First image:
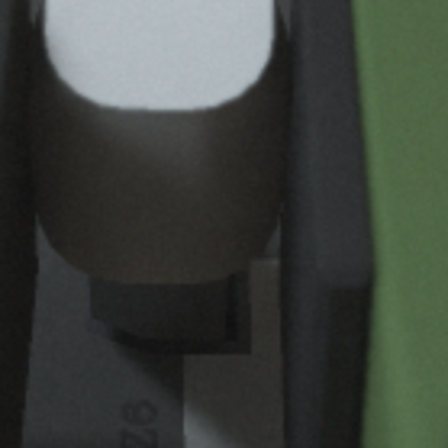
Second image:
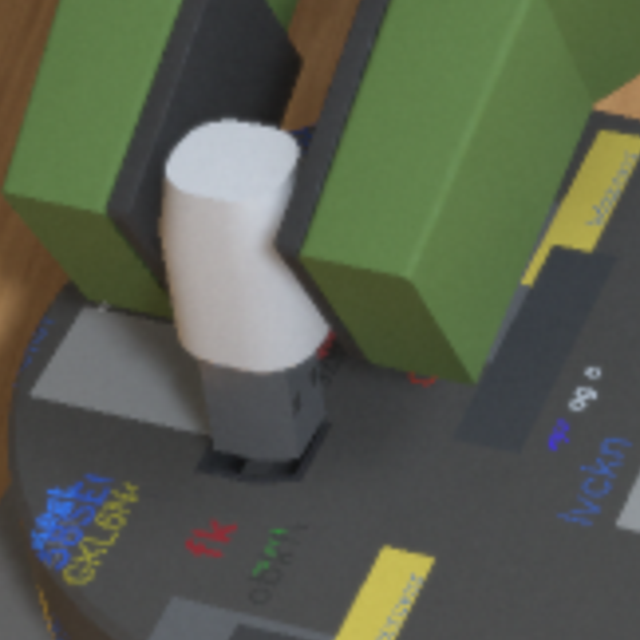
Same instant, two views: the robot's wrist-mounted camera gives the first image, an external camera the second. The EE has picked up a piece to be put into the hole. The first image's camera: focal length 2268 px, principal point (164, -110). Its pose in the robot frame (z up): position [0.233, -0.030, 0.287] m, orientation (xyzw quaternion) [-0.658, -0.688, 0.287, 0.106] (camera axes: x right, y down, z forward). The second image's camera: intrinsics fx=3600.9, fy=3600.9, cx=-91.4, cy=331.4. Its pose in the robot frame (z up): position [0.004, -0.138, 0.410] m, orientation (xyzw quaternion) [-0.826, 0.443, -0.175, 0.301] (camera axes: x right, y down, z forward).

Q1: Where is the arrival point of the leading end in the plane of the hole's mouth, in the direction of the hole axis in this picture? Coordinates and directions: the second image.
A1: (274, 438)

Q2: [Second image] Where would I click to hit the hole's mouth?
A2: (266, 441)

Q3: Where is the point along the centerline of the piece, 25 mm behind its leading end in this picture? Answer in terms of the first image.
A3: (159, 64)

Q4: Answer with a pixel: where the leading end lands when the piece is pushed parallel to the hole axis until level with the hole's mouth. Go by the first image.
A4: (159, 280)

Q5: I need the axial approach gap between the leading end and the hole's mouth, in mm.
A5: 1.1 mm

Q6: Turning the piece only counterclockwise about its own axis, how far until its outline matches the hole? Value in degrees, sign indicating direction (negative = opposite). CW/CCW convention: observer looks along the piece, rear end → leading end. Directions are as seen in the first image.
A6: +1

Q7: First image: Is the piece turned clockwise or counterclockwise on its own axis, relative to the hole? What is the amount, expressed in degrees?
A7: clockwise, 1°

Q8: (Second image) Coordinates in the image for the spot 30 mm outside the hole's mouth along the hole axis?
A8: (222, 178)

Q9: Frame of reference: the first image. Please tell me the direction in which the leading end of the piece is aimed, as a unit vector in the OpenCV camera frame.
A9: [0.00, 0.53, 0.85]

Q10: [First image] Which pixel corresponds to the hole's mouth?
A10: (167, 271)

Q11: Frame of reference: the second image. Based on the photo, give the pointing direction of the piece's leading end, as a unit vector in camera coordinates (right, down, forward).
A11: [0.18, 0.73, 0.66]

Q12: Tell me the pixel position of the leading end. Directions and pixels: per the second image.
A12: (273, 429)

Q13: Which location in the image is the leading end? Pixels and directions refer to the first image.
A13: (159, 272)

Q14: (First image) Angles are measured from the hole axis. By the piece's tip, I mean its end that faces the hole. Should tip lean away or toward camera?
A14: toward

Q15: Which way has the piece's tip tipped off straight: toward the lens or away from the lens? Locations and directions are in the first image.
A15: Away from the lens, by 2°.

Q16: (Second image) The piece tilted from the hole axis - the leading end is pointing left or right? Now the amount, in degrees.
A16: left, 1°

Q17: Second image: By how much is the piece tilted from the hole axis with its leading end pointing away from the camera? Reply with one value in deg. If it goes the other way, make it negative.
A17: -1
